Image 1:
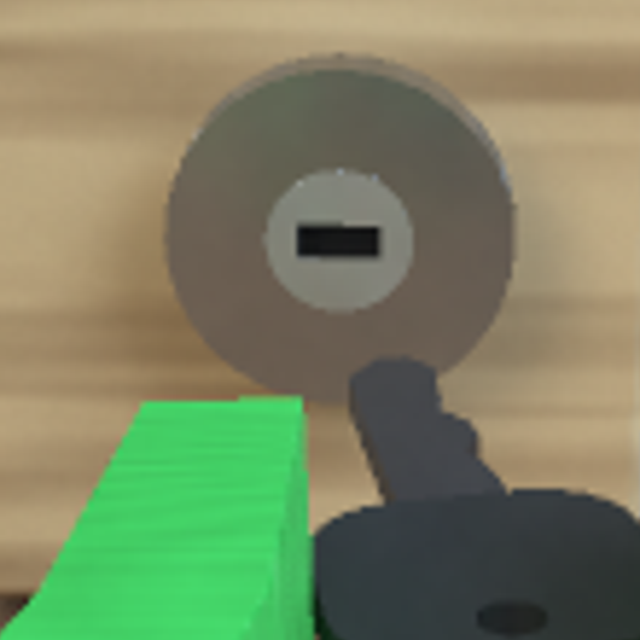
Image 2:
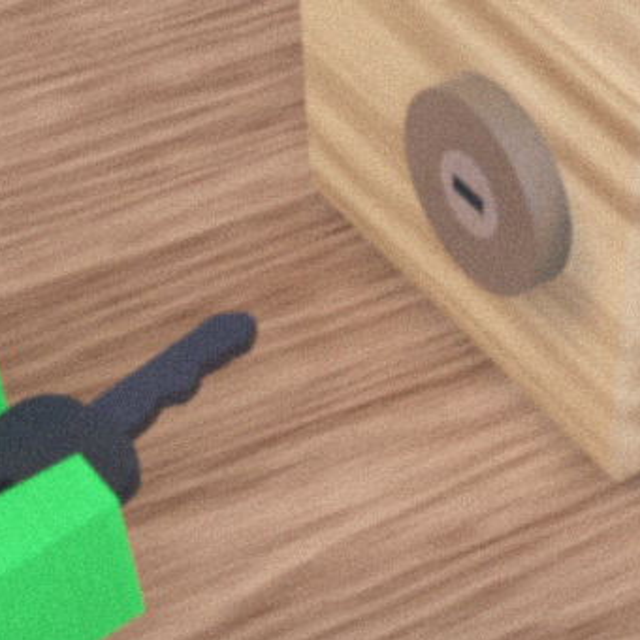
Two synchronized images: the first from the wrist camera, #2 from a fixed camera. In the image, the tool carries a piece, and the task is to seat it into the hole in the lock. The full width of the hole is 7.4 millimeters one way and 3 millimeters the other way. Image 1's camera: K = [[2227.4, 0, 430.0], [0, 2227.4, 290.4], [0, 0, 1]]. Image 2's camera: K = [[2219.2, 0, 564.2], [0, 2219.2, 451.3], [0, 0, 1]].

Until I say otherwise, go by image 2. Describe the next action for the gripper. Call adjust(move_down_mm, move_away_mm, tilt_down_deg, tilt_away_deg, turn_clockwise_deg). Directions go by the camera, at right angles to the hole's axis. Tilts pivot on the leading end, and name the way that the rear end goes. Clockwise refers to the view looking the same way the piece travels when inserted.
adjust(-2.9, 5.7, -9, 7, 1)
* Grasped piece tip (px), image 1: (392, 375)
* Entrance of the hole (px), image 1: (339, 241)
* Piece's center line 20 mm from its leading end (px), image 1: (443, 491)
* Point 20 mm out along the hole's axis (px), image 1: (325, 316)
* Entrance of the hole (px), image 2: (468, 194)
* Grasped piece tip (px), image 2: (251, 322)
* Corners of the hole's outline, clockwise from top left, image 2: (452, 171), (484, 201), (484, 217), (452, 188)
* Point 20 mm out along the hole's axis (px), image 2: (348, 251)
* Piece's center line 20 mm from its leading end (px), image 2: (134, 407)
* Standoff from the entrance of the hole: 38.9 mm
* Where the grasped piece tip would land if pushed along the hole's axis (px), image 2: (494, 205)
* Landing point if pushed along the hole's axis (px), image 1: (407, 217)

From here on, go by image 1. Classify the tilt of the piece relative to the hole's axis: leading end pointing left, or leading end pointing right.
Left

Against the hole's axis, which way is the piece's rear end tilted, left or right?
Right
